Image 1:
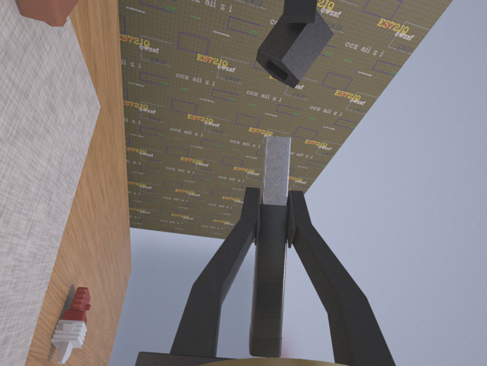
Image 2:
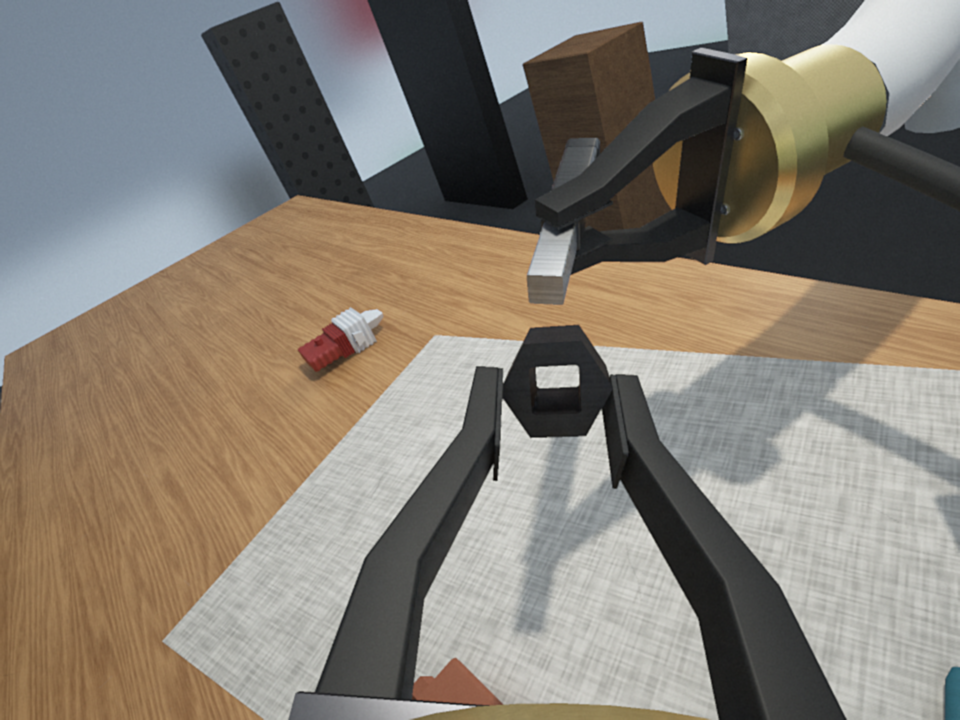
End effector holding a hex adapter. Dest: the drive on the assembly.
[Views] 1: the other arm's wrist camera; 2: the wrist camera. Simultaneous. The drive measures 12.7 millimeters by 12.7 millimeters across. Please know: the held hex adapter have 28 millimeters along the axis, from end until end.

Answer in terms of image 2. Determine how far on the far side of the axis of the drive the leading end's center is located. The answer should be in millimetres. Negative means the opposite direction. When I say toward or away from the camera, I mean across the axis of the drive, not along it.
+1.5
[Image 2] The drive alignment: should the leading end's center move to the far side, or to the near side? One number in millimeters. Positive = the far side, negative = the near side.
-1.5
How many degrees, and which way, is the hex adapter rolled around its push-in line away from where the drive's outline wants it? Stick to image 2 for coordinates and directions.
4.0° counterclockwise.
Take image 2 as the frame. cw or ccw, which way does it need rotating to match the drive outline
cw
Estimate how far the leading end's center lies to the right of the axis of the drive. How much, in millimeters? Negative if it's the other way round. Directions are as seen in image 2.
+9.9
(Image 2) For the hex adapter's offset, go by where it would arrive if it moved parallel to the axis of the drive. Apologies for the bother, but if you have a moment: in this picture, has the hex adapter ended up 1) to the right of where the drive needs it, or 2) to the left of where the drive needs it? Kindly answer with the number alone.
1
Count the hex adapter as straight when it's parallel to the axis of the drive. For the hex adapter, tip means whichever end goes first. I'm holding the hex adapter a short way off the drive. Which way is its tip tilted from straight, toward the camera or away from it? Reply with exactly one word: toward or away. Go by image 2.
away
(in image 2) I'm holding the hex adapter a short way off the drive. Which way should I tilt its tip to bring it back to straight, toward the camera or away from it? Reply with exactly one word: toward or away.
toward
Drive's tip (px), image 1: [277, 139]
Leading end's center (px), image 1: [276, 70]
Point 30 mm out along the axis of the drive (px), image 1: [281, 85]
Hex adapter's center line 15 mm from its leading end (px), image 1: [293, 46]
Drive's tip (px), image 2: [545, 290]
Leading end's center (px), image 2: [556, 366]
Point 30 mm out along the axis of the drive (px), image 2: [529, 347]
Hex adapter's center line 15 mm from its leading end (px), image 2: [556, 378]
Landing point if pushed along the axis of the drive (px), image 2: [571, 299]
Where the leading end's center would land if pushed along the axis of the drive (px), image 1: [272, 134]
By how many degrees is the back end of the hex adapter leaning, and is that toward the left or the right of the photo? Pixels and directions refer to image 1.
32.3°, toward the right.
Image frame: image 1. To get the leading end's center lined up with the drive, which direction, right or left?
Right
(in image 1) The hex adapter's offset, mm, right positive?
-2.8 mm
